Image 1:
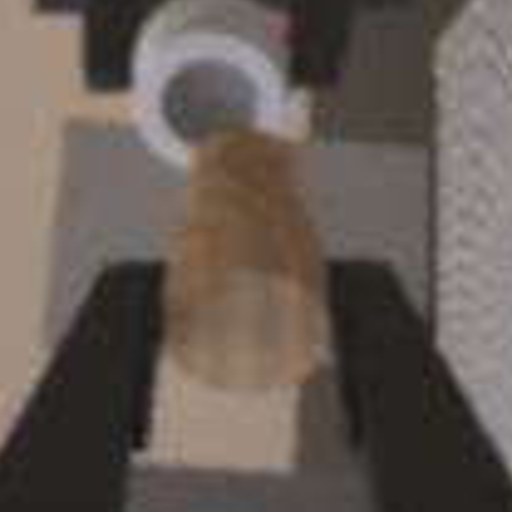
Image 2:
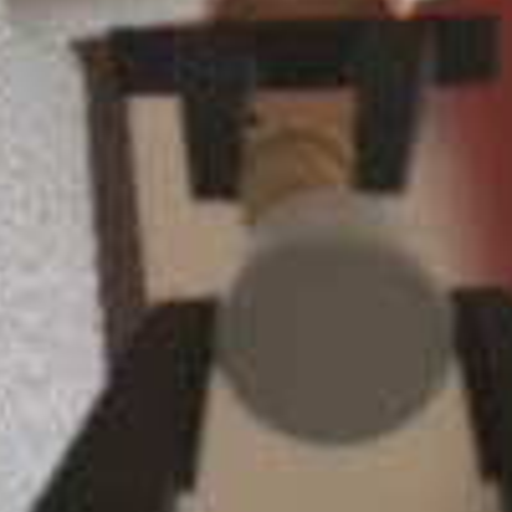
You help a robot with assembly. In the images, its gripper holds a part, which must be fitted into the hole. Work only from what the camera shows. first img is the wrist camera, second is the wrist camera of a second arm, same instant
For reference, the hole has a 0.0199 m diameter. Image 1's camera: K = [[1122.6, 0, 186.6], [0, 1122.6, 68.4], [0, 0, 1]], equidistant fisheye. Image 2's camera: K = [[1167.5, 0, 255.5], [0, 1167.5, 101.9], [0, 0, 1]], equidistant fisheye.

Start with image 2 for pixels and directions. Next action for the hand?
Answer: Tilt the part's rear end 5° towards the camera, pivoting on its leading end. Move the part 6.4 mm right. Then push it straight in.
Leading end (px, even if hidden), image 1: (243, 170)
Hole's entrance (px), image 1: (210, 105)
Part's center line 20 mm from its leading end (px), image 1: (245, 236)
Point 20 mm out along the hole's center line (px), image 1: (208, 149)
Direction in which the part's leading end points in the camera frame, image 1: [0.03, -0.44, 0.90]
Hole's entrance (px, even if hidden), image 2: (332, 282)
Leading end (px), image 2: (294, 218)
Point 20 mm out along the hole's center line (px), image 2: (331, 238)
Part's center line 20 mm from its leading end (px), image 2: (296, 193)
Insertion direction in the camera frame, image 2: [-0.05, 0.23, -0.97]
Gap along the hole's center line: 29.4 mm
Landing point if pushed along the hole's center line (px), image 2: (291, 280)
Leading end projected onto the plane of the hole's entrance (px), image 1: (242, 102)
